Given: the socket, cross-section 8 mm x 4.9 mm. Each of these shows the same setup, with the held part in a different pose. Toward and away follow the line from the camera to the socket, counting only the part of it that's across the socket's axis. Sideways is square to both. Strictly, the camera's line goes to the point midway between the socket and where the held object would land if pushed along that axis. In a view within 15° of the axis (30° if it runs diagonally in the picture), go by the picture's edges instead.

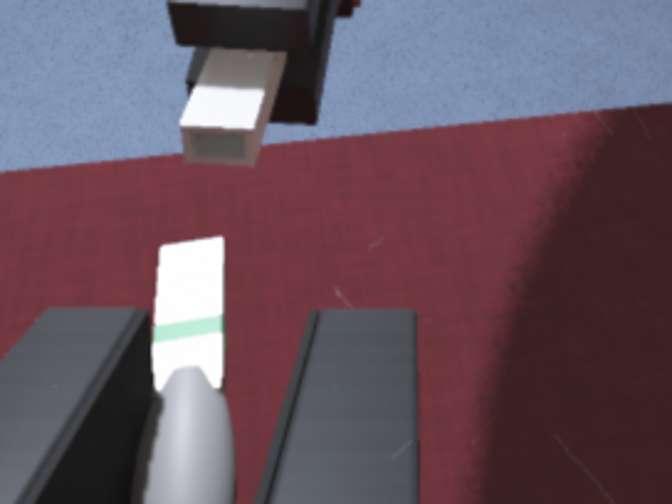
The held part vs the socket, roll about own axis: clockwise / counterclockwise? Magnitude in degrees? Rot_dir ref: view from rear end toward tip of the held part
4 degrees counterclockwise
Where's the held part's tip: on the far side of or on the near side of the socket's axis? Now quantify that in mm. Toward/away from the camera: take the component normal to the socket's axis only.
6.7 mm to the near side
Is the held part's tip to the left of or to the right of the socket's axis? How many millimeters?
1.6 mm right
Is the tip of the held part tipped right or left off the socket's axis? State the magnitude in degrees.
12 degrees left
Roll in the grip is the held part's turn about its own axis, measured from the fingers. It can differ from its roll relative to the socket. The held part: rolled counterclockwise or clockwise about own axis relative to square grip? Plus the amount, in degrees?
0 degrees
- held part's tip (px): (194, 252)
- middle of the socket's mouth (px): (218, 145)

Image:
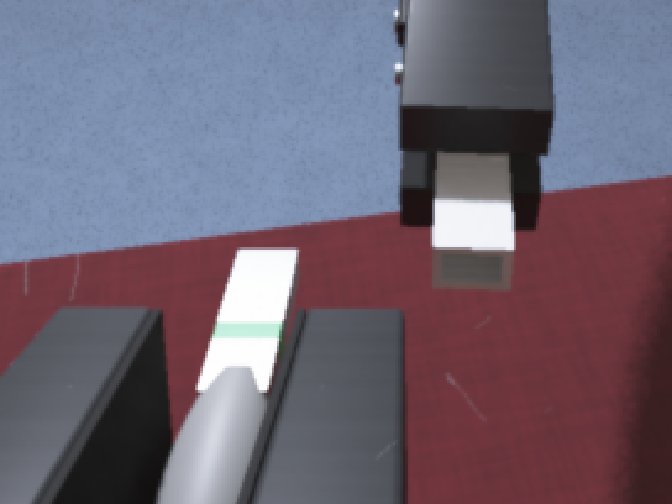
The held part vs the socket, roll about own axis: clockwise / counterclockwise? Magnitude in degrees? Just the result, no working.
3 degrees counterclockwise
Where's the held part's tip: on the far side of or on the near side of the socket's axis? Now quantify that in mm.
4.2 mm to the near side
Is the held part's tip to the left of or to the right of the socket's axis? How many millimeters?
25.6 mm left
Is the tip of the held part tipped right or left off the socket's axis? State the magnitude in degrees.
0 degrees
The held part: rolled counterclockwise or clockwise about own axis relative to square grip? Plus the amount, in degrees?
0 degrees
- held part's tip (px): (270, 260)
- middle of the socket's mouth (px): (472, 268)

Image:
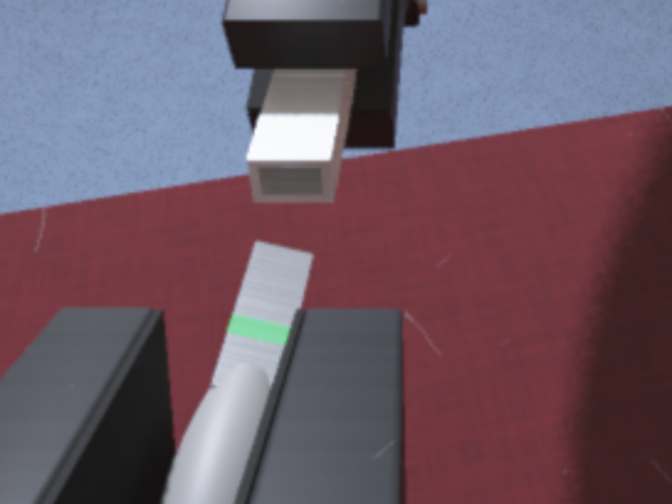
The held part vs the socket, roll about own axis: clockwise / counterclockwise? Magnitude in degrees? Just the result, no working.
17 degrees clockwise
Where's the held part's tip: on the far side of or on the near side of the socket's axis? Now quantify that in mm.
3.3 mm to the far side
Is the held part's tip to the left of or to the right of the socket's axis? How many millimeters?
1.0 mm right
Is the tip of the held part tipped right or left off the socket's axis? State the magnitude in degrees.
2 degrees right
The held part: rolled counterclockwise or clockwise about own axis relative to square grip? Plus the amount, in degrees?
17 degrees clockwise
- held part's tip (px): (281, 257)
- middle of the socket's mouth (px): (291, 181)

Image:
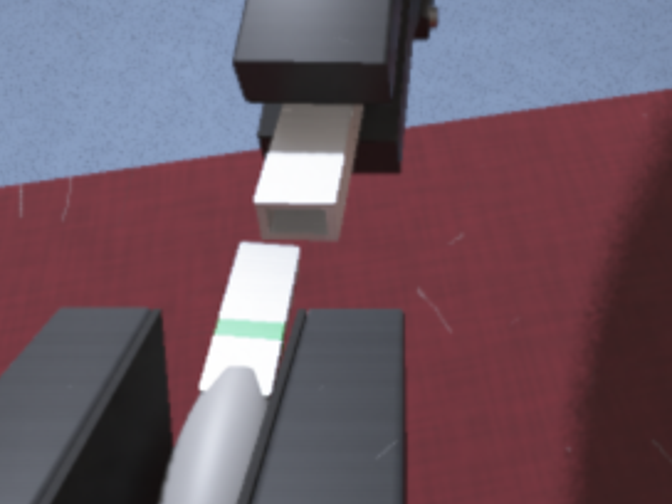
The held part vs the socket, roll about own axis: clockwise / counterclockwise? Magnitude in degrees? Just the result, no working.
6 degrees clockwise
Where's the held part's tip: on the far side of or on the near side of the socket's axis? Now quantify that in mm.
5.0 mm to the near side
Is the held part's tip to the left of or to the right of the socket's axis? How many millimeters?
2.2 mm left
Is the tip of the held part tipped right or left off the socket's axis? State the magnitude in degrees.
1 degree left
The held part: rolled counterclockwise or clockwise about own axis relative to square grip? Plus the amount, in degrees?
6 degrees clockwise
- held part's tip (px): (270, 255)
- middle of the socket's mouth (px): (297, 221)

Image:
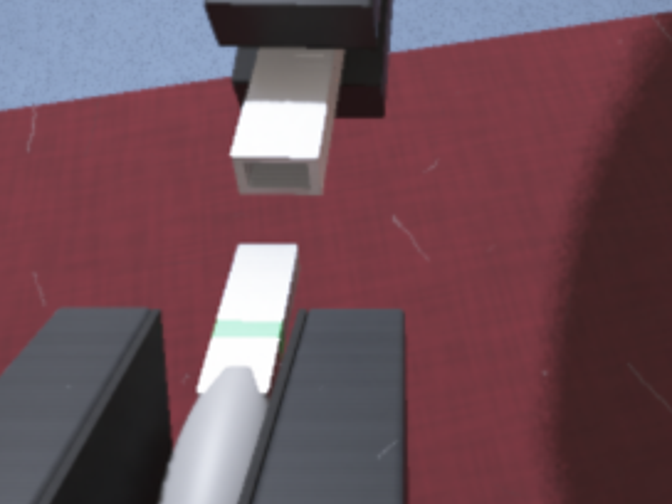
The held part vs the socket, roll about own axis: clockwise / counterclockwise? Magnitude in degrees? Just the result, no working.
1 degree counterclockwise
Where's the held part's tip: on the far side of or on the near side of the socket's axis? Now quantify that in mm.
4.7 mm to the far side
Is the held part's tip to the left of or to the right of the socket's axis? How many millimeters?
1.1 mm right
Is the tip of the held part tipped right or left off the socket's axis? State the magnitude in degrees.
2 degrees right
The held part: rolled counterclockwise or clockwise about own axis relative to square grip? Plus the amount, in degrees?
0 degrees
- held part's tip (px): (270, 255)
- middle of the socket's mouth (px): (277, 175)

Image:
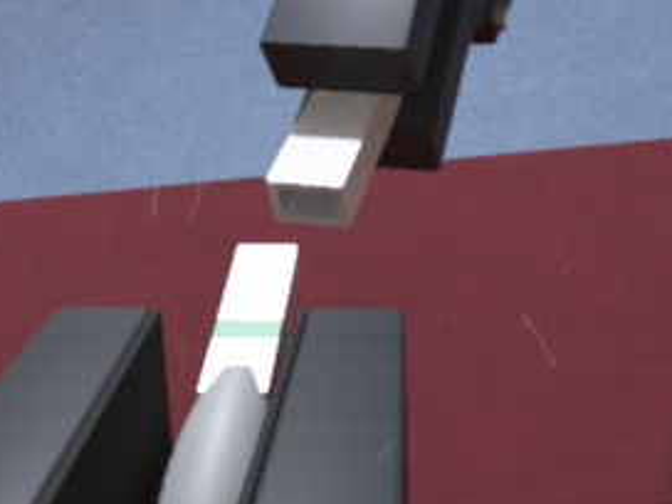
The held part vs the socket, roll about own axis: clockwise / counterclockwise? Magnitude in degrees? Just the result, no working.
5 degrees clockwise
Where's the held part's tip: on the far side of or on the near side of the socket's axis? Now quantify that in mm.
1.5 mm to the near side
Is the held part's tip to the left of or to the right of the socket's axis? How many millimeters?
1.6 mm left
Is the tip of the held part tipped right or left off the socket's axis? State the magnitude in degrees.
10 degrees left
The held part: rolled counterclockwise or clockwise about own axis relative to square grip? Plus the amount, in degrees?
0 degrees
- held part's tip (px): (270, 255)
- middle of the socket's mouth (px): (308, 204)

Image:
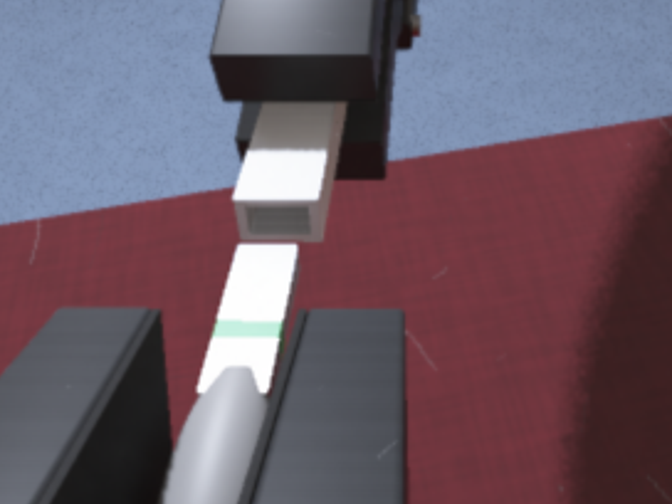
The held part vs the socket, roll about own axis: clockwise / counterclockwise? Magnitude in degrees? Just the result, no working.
0 degrees
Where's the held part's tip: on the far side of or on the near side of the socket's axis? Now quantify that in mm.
0.0 mm
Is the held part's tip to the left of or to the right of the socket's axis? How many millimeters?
0.0 mm
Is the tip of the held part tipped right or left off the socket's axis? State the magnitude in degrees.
0 degrees
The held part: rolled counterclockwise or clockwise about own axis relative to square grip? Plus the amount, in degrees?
0 degrees
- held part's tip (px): (270, 255)
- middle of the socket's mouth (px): (278, 220)

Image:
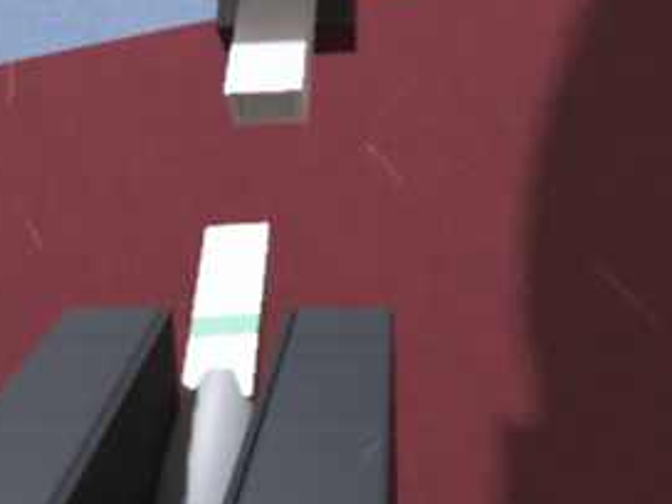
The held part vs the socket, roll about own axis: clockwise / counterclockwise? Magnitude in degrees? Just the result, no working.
1 degree counterclockwise
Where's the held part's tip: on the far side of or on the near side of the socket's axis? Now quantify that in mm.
5.9 mm to the near side
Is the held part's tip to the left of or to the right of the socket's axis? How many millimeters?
1.4 mm left
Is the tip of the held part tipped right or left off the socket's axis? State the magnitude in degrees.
0 degrees
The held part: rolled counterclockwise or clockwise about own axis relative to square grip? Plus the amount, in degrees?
1 degree counterclockwise
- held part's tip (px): (240, 234)
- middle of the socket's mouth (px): (266, 107)
